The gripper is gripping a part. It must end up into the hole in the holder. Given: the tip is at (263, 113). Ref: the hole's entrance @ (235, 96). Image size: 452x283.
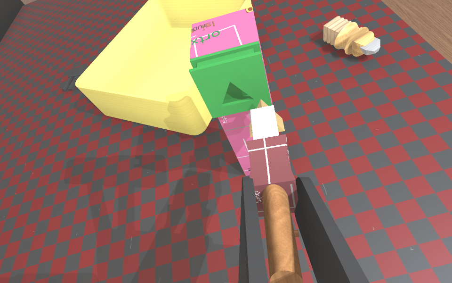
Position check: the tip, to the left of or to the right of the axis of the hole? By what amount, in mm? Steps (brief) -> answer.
Tip at (263, 113), hole at (235, 96)
Gap along the axis ≈ 8.0 mm
Pushed straight in, it lands at (262, 103)
Its miss has a component of 26.0 px to the right
Scale that way ≈ 1.68 px/mm
Offset = 26.0 / 1.68 = 15.5 mm
Answer: Right, 15.5 mm
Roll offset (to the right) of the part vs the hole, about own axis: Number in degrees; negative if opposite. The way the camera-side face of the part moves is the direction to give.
1
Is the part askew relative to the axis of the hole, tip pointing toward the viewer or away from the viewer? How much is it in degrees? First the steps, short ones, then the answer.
If it were straight, the part would be seen about 50° from end-on
It's seen about 40° from end-on
Its tail end leans 50 - 40 = 10° toward the viewer, so its tip points away from the viewer
Answer: Away, 10 deg
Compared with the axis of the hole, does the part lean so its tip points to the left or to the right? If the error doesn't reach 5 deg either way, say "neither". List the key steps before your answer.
Tip at (263, 113)
50 mm back along its center line: (273, 183)
If it were straight, that would be at (276, 192)
The difference has a component of 3.0 px to the left
At about 2.15 px/mm, that's 3.0 / 2.15 = 1.4 mm
Its tail end leans asin(1.4 / 50) = 2° that way, so its tip points to the right
Answer: neither
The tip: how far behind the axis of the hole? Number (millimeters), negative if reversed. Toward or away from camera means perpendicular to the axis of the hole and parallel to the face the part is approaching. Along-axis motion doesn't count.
9.2
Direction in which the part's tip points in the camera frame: [0.01, -0.70, 0.71]
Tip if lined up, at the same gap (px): (236, 106)
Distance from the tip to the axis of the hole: 17.9 mm
